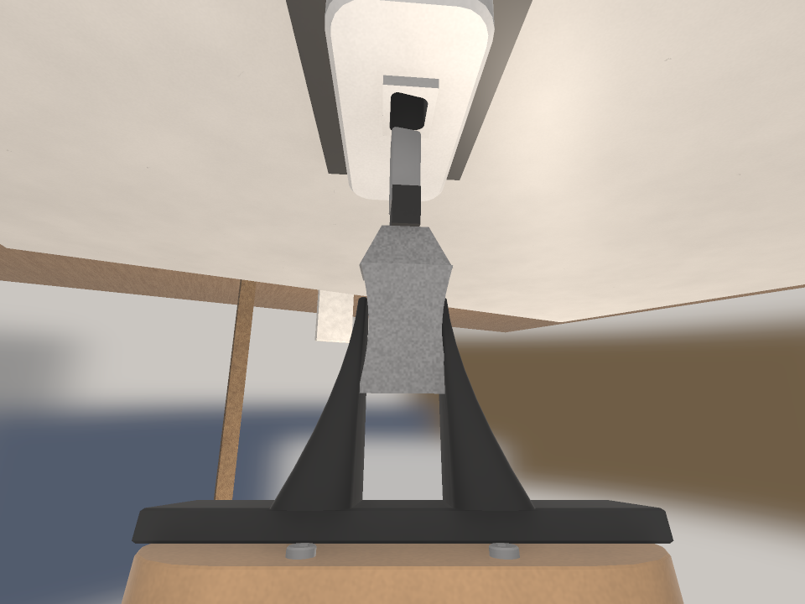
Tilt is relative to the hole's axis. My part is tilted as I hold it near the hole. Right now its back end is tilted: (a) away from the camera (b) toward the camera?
a
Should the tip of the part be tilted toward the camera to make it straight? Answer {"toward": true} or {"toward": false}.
{"toward": false}
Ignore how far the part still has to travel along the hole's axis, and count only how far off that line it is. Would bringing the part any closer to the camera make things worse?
No
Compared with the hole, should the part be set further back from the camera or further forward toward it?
Further forward
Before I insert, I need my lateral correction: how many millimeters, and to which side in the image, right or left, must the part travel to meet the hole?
0.7 mm, right
